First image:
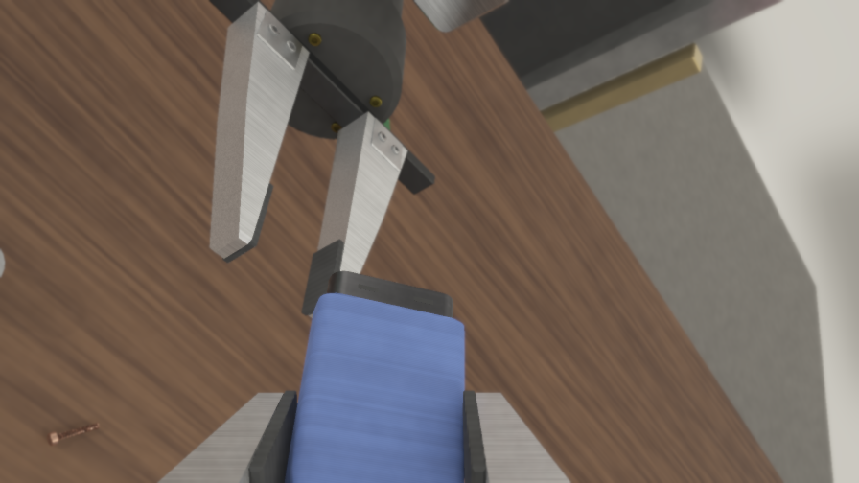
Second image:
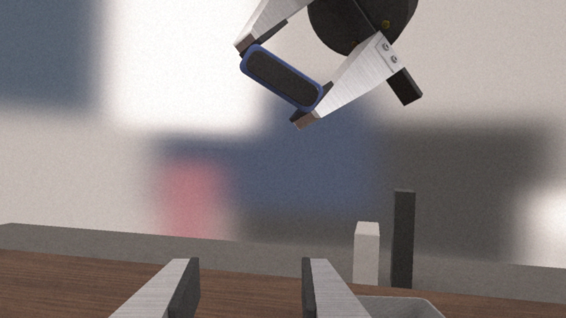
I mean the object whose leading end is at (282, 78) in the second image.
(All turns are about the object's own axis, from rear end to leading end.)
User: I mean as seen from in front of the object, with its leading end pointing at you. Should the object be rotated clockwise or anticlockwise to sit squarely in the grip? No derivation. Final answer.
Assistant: Clockwise
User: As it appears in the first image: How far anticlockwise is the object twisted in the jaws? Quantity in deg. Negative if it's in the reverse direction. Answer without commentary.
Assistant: -20
